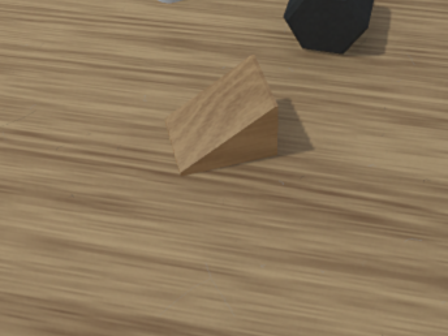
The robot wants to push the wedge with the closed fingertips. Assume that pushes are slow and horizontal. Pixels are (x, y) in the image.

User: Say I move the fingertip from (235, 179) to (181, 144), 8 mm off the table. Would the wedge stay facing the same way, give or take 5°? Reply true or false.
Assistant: false
